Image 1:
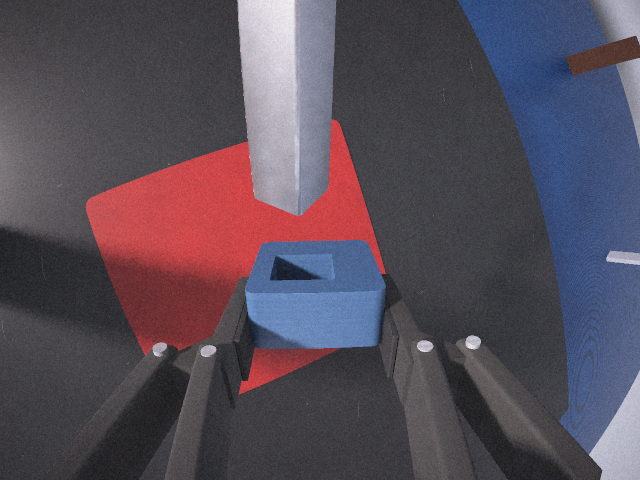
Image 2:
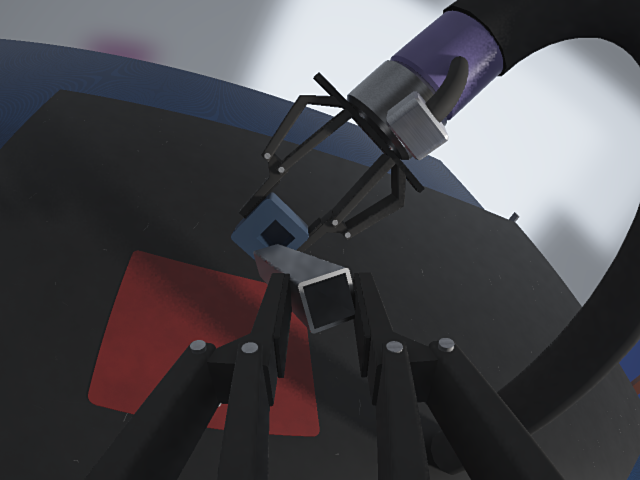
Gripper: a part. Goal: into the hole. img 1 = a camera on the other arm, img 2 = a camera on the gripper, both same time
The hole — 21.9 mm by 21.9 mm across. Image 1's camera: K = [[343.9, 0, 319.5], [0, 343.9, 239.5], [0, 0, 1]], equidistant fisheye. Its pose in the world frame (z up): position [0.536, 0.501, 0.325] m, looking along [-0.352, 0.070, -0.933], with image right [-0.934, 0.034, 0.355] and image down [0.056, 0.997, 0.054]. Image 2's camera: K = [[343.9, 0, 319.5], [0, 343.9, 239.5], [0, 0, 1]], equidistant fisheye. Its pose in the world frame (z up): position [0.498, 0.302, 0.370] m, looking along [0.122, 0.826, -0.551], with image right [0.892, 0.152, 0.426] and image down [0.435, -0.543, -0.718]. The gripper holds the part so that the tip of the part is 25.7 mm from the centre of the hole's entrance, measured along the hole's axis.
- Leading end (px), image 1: (291, 192)
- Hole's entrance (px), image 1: (302, 266)
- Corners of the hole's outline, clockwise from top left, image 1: (275, 255), (331, 254), (335, 279), (269, 280)
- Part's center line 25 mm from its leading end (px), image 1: (289, 128)
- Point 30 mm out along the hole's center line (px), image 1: (300, 184)
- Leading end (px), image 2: (269, 260)
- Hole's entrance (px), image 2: (275, 238)
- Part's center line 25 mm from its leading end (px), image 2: (276, 264)
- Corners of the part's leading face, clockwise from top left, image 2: (252, 251), (279, 243), (286, 269), (260, 277)
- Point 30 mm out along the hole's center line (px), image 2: (272, 253)
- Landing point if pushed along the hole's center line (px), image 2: (272, 246)
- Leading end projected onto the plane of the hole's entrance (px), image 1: (294, 258)
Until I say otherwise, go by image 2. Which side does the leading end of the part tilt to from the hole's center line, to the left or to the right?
Left
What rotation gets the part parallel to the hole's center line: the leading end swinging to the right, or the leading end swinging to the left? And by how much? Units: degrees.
11 degrees right
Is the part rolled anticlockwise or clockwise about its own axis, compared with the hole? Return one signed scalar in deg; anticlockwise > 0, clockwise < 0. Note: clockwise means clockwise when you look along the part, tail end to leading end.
-32
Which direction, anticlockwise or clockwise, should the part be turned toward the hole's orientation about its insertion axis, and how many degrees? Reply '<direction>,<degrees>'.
anticlockwise,32
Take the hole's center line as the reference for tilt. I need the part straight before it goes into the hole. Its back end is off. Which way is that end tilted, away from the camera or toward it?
Toward the camera.
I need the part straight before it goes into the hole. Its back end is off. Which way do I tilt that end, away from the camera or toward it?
Away from the camera.
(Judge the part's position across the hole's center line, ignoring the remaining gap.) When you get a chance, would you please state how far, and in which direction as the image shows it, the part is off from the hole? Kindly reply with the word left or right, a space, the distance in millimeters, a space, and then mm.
left 1.0 mm
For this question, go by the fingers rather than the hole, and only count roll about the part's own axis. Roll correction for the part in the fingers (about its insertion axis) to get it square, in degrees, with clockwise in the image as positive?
14°
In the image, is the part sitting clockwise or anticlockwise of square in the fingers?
anticlockwise
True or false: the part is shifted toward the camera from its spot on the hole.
False
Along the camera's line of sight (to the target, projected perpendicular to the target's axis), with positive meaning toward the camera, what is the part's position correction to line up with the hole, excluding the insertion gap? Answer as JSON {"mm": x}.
{"mm": 8.0}
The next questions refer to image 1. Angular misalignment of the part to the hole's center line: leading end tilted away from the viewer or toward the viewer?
Away
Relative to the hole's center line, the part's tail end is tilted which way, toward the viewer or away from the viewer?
Toward
